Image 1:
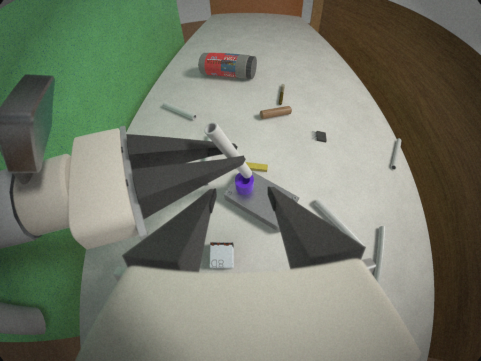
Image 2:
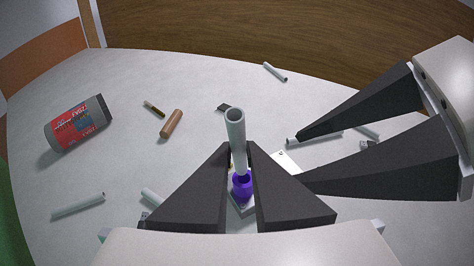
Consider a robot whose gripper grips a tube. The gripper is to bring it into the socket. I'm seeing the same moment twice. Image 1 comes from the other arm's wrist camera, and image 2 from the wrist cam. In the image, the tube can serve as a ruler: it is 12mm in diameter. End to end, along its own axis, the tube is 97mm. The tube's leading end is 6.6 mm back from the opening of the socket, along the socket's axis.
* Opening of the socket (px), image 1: (244, 179)
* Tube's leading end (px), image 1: (247, 173)
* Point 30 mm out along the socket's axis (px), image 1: (244, 166)
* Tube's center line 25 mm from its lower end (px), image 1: (240, 165)
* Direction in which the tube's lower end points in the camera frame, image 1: [0.33, 0.34, 0.88]
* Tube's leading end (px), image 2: (241, 169)
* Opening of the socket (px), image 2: (243, 178)
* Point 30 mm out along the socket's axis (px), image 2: (243, 158)
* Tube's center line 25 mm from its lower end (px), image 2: (240, 160)
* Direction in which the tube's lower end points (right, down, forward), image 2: [0.06, 0.49, 0.87]
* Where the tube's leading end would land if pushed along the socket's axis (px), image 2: (241, 173)
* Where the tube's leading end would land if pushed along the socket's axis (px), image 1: (247, 176)
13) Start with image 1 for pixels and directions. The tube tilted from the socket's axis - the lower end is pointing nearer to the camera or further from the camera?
Further
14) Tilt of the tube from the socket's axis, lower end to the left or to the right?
Right
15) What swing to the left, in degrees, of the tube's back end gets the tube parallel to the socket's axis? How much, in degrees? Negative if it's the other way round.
-17
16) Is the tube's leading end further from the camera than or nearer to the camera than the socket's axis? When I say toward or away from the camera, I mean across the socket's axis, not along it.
Further
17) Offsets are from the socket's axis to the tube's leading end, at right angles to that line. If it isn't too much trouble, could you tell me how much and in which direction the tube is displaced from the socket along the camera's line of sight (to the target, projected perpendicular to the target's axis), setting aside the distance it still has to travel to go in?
4.4 mm away from the camera
